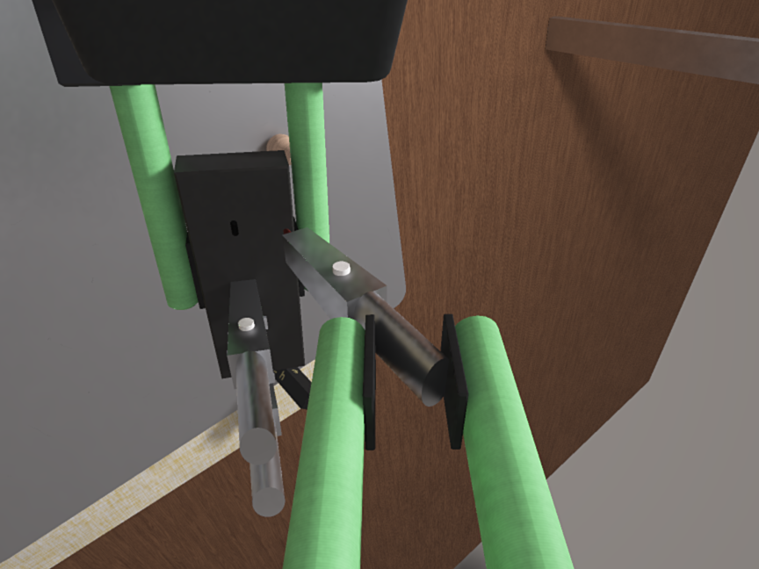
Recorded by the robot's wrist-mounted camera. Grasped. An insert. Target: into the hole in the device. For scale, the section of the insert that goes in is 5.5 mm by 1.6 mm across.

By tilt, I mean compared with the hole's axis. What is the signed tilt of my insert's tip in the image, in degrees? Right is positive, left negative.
-19°

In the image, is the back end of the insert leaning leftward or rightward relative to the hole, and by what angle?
Rightward, 19°

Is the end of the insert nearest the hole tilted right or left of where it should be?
left

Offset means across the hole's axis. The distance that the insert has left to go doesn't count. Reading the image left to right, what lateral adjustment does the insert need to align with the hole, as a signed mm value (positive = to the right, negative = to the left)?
-16.9 mm

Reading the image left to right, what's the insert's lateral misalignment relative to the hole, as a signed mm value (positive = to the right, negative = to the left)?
+16.9 mm

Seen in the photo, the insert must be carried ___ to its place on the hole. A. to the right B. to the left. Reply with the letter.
B
